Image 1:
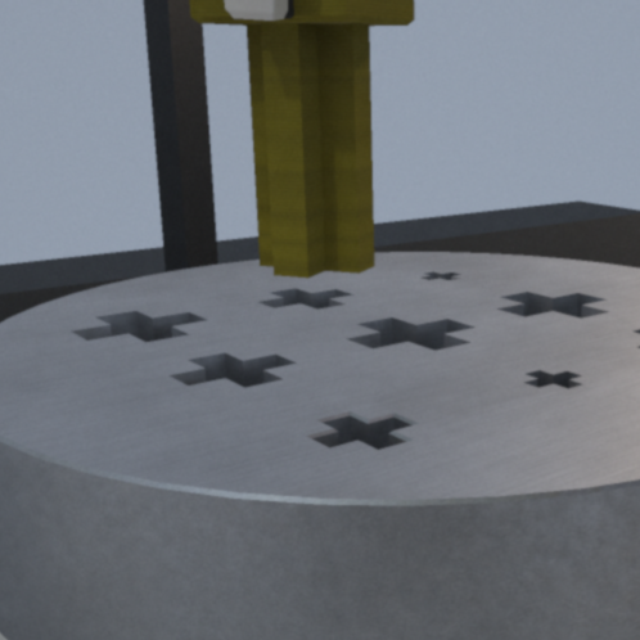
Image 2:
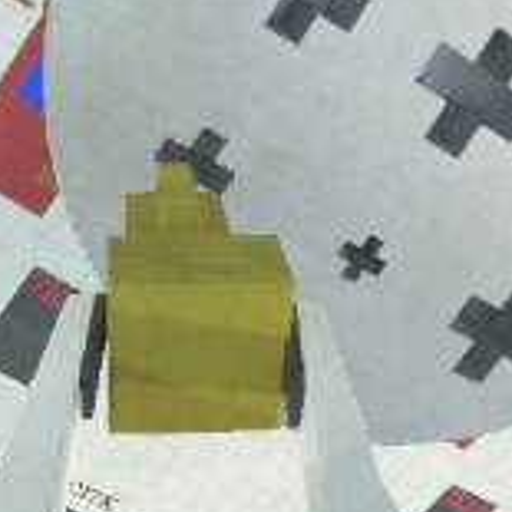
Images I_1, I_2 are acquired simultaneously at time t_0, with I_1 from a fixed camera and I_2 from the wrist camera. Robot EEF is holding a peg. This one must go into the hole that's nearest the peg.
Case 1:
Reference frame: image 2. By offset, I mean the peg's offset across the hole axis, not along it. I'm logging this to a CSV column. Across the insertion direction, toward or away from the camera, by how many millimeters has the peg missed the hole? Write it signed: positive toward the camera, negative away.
6.9

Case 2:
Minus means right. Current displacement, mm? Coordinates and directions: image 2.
7.6 mm

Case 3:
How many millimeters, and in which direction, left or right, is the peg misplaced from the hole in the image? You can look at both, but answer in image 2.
7.6 mm, left

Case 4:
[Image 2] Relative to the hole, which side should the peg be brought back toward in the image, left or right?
Right

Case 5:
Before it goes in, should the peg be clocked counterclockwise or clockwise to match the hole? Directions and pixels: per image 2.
clockwise

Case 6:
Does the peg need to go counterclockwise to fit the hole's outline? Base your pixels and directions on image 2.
No

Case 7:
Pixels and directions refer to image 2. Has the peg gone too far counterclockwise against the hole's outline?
Yes
